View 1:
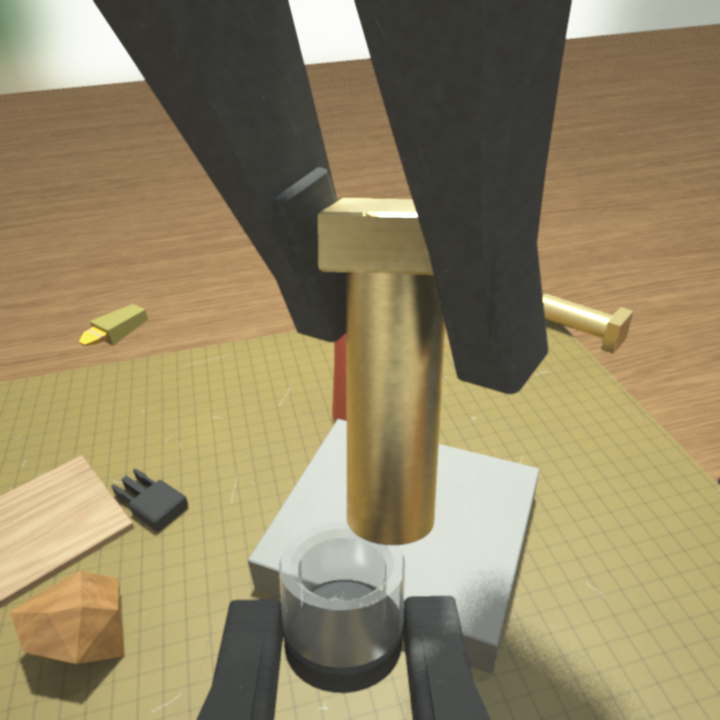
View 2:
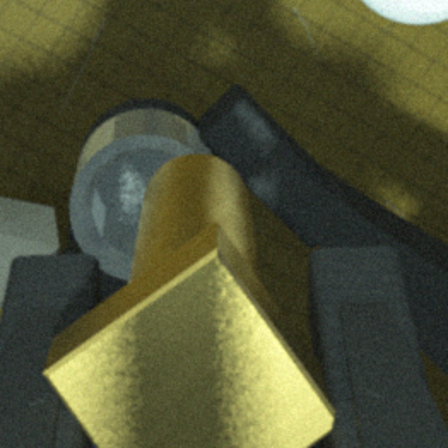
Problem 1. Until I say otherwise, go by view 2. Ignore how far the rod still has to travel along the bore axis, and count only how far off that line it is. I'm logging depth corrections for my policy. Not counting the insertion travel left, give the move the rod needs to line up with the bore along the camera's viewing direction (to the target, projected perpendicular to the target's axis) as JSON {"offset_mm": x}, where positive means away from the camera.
{"offset_mm": 4.9}
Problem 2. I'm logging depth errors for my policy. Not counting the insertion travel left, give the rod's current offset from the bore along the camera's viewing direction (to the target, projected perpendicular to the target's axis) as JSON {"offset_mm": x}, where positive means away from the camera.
{"offset_mm": -4.9}
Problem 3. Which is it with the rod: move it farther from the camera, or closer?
Move it farther from the camera, 4.9 mm.
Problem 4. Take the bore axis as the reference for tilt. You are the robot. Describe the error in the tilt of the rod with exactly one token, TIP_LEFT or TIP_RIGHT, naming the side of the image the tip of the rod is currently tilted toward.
TIP_RIGHT
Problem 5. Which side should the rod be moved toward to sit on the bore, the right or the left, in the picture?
left
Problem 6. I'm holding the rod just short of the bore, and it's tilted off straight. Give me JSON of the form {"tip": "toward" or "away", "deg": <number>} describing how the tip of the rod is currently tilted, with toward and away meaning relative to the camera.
{"tip": "away", "deg": 3.0}
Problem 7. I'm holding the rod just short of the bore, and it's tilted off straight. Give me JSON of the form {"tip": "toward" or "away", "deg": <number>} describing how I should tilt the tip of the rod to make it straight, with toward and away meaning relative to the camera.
{"tip": "toward", "deg": 3.0}
